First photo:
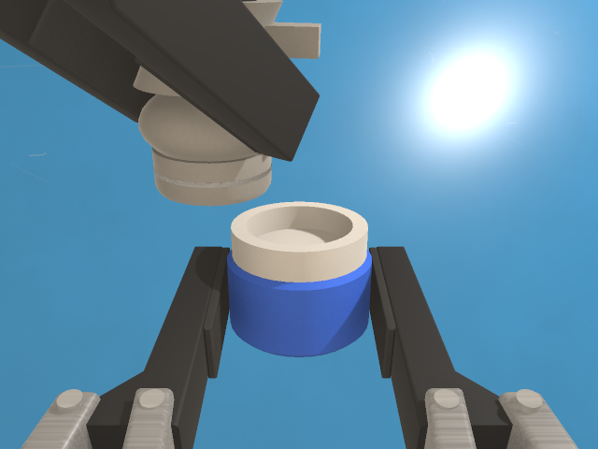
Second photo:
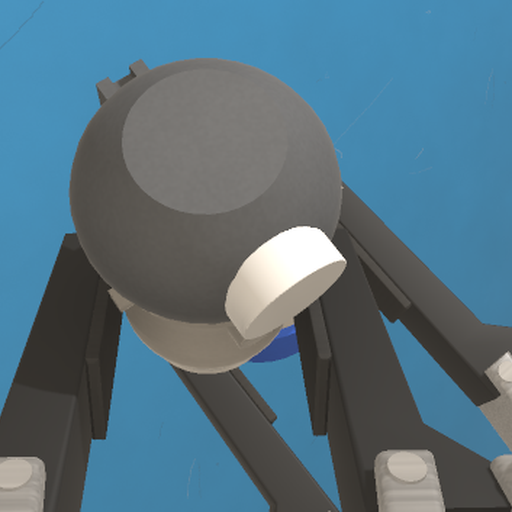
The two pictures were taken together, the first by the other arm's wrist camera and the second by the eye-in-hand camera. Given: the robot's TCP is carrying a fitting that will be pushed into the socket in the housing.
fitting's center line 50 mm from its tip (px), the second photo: [205, 207]
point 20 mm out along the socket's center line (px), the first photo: [299, 150]
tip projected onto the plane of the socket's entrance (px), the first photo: [217, 236]
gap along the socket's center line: 13.4 mm
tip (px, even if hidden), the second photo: [207, 307]

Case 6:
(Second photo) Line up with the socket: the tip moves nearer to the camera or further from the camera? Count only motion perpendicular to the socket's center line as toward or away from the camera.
further

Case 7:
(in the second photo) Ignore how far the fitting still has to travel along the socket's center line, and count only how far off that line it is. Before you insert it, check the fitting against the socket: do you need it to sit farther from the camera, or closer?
Farther

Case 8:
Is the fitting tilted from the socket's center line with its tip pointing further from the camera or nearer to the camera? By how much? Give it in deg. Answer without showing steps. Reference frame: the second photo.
further, 2°

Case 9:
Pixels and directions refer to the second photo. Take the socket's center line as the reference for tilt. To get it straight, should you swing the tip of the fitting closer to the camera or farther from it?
closer
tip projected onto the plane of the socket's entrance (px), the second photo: [210, 327]
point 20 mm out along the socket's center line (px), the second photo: [258, 206]
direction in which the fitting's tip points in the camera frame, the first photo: [-0.02, 0.91, 0.42]
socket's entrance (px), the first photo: [299, 223]
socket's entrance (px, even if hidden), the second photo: [258, 244]
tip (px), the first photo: [214, 185]
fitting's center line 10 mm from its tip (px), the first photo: [212, 145]
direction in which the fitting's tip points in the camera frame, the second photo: [0.00, 0.45, 0.89]

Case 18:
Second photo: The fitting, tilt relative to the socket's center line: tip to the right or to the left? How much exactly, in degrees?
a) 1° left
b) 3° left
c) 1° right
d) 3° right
b

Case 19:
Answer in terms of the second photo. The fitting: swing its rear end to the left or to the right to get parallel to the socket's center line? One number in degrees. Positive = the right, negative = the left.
-3
